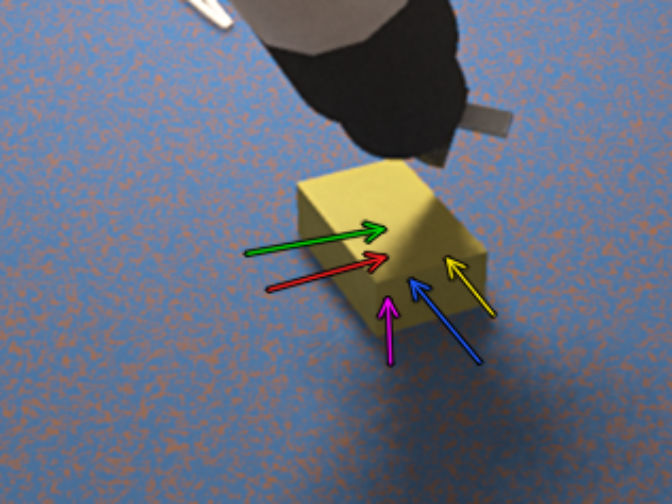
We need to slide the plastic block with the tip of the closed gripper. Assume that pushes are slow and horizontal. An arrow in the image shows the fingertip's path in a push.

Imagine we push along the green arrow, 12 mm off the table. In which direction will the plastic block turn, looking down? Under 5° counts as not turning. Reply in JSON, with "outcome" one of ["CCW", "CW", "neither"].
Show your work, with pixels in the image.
The push goes from [246, 253] to [382, 229].
In the image, it goes mostly right.
The center of mass is at [388, 242].
The push's line passes above the center of mass.
Pushing right, above the center of mass, turns it clockwise.
Answer: {"outcome": "CW"}
